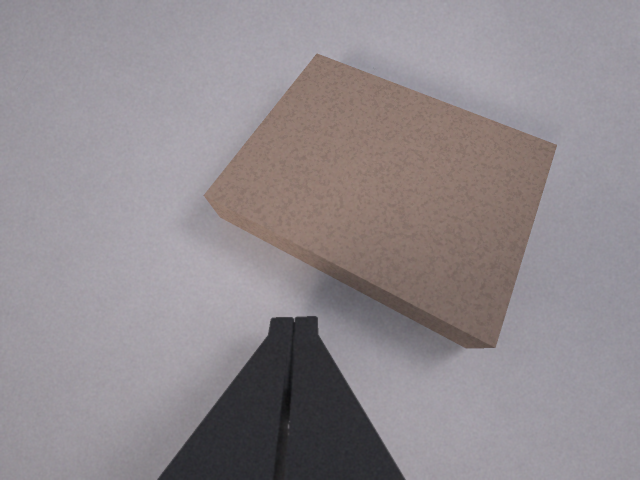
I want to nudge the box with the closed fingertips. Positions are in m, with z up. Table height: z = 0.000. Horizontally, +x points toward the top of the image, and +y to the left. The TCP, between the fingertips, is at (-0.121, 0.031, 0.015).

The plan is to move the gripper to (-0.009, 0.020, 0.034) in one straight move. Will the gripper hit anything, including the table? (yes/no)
yes

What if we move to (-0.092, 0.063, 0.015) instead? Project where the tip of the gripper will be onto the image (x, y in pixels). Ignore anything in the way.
(223, 263)

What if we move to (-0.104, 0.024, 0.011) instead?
(312, 292)

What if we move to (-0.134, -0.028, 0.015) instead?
(446, 367)
